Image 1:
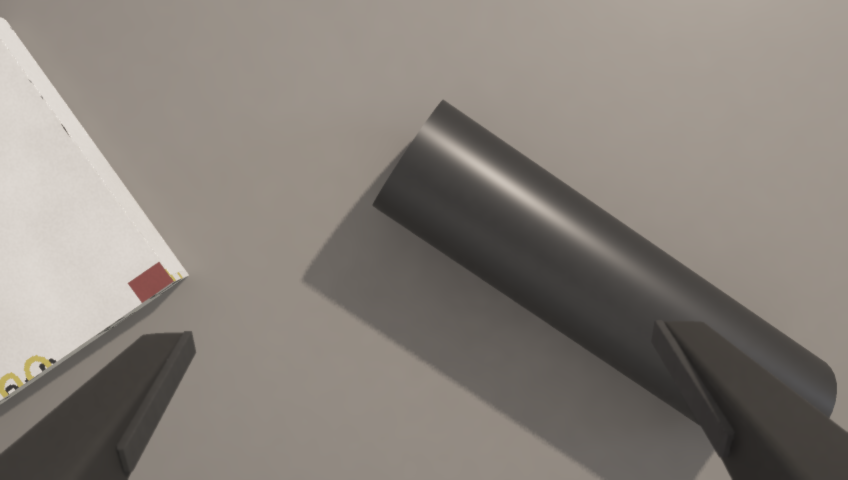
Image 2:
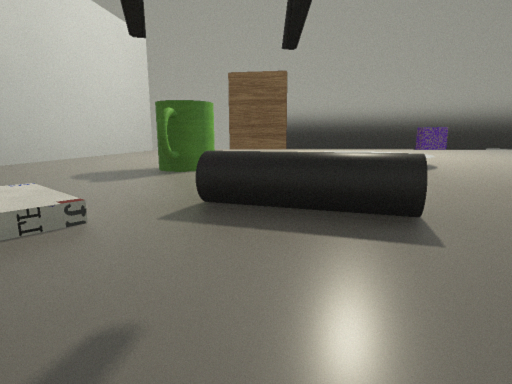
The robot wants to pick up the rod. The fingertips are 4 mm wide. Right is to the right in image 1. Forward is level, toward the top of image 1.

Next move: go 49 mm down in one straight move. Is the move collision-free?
Yes
